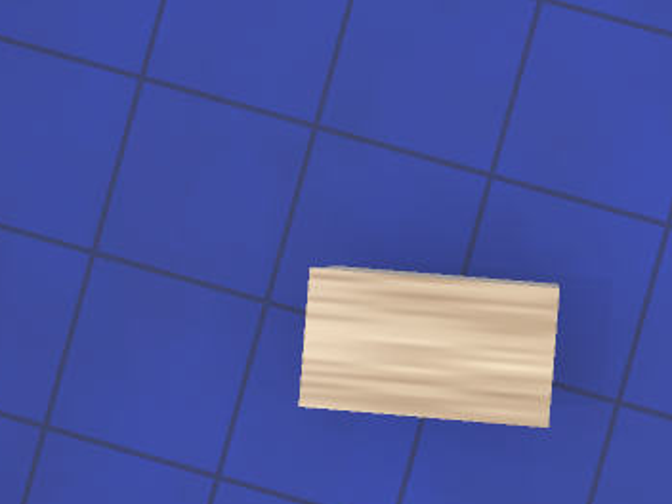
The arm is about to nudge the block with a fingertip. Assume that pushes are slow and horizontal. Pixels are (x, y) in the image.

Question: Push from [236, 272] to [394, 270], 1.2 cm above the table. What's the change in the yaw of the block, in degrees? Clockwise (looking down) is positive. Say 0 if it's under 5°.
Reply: 14

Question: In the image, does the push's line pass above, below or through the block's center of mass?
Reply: Above it

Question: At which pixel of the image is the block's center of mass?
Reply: [436, 341]

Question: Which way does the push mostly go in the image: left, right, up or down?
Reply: right
